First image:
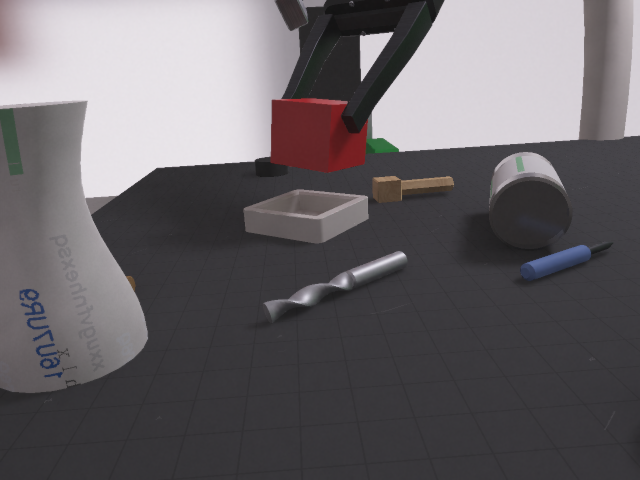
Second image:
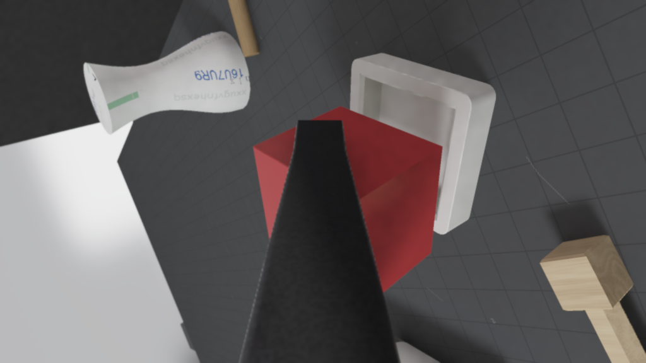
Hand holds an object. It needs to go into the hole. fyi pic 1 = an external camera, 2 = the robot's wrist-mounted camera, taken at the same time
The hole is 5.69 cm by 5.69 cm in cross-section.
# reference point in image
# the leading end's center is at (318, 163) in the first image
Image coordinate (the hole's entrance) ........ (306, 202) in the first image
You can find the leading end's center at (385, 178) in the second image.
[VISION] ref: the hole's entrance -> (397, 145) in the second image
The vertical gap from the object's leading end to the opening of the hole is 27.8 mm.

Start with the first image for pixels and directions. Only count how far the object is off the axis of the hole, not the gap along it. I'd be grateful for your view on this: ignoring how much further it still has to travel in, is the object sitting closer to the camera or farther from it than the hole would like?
farther
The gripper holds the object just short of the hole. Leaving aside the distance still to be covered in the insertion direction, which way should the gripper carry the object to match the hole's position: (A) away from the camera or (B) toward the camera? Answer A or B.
B
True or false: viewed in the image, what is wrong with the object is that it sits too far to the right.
True
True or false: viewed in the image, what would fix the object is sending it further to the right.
False
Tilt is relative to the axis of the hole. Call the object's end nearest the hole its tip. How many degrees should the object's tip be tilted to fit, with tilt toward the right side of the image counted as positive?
6°
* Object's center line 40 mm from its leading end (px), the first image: (320, 112)
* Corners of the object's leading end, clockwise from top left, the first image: (270, 163), (310, 155), (364, 164), (327, 172)
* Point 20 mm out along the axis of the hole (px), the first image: (304, 177)
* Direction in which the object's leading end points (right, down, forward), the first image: [-0.04, 0.95, 0.32]
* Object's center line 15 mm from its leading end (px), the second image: (362, 192)
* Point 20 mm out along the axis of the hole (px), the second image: (369, 157)
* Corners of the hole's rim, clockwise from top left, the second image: (362, 77), (452, 110), (434, 216), (357, 171)
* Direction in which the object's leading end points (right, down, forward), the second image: [0.74, -0.42, 0.52]
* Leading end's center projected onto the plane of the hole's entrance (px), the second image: (426, 160)
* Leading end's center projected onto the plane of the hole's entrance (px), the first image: (320, 197)
